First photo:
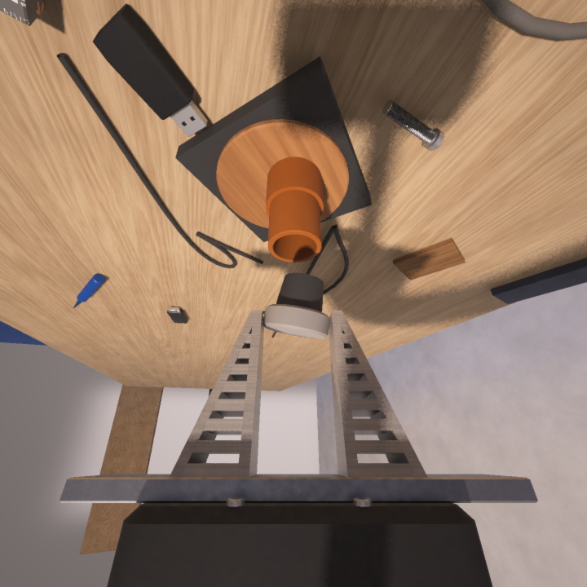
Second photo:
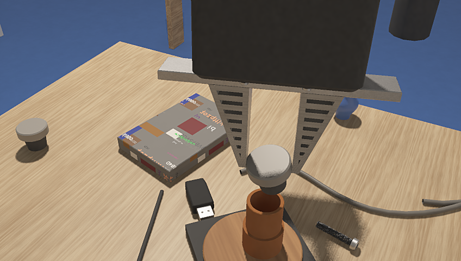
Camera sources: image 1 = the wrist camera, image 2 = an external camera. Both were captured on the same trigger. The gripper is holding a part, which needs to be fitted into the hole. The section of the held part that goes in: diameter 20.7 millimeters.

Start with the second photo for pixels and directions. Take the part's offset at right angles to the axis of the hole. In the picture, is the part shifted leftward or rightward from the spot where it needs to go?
It's shifted rightward.

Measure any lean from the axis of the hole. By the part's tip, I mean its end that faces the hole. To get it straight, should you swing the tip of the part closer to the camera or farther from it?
closer

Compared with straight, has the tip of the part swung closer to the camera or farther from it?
farther

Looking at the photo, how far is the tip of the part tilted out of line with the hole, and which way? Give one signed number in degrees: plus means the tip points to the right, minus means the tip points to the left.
11°

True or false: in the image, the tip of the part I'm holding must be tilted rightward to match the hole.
False
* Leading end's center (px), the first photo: (304, 280)
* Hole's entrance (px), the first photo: (294, 248)
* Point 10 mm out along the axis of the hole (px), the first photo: (294, 266)
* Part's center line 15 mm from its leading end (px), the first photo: (298, 311)
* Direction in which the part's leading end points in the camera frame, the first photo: [0.18, -0.96, 0.23]
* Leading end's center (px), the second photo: (273, 183)
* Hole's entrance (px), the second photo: (265, 200)
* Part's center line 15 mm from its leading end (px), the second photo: (269, 170)
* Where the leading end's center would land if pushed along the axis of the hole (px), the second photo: (271, 201)
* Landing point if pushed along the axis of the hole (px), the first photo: (303, 248)

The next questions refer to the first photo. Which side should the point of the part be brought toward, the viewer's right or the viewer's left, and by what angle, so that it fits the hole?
The viewer's left, 11°

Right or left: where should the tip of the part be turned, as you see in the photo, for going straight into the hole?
left

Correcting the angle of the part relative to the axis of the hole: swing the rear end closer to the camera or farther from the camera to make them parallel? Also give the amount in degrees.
11 deg closer

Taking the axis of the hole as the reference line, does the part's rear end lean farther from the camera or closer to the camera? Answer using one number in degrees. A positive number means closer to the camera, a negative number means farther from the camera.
-11
